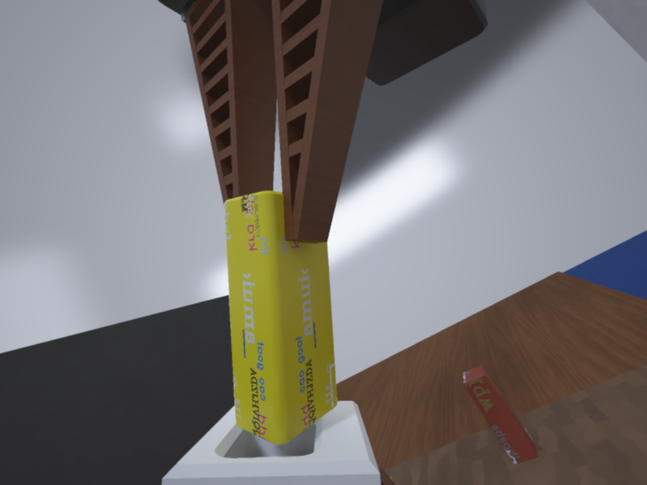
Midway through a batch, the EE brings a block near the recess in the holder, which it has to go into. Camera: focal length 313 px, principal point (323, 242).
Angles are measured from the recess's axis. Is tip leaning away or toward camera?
away

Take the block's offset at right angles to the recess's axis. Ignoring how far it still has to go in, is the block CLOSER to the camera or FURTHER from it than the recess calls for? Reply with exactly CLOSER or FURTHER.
FURTHER

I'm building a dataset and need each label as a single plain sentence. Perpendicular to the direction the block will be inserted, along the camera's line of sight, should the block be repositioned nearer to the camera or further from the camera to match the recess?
It should be repositioned nearer to the camera.

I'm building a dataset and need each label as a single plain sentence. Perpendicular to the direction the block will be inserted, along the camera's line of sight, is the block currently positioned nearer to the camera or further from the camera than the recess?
It is positioned further from the camera.

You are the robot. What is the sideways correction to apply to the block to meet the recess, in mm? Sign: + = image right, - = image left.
-3.9 mm

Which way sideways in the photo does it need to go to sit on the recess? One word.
left

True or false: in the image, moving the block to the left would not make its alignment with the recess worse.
True

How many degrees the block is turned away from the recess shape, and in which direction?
38° clockwise

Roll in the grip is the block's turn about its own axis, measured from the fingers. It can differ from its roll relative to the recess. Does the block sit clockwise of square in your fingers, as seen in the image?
No

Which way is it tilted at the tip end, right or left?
right

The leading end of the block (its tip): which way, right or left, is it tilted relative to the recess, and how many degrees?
Right, 3°

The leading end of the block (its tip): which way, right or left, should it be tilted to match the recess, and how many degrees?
Left, 3°
